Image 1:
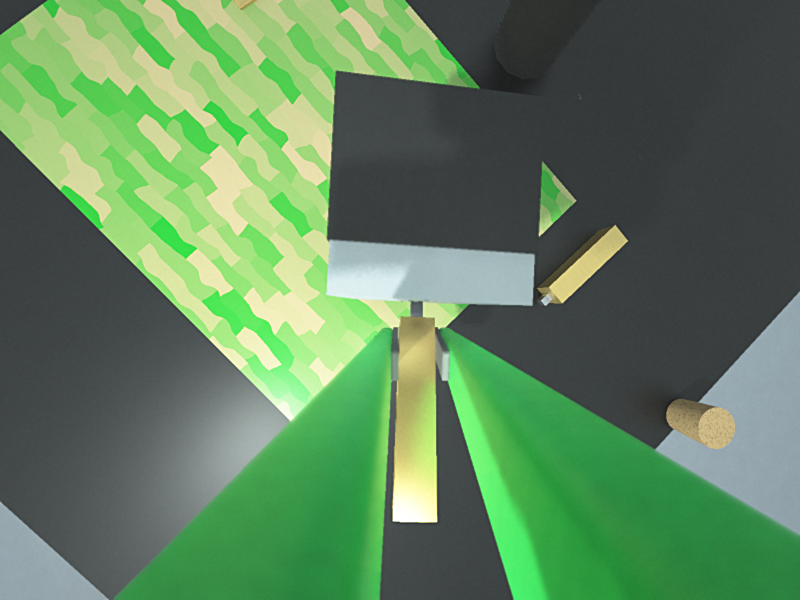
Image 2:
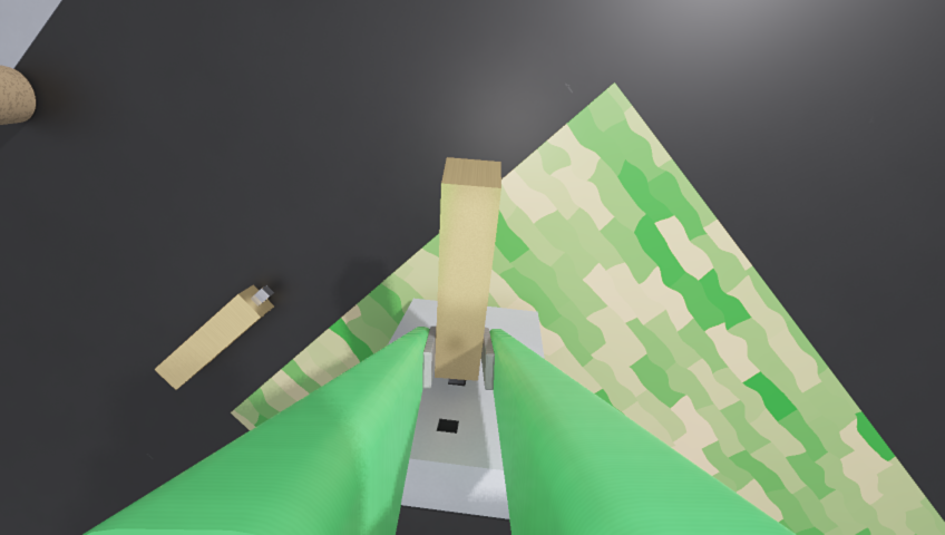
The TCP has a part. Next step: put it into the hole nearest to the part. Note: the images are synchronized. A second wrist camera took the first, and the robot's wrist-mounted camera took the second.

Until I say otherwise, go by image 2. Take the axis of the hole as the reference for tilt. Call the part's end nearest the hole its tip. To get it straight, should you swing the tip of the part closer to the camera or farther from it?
closer
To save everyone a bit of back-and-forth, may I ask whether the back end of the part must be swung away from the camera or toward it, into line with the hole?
Away
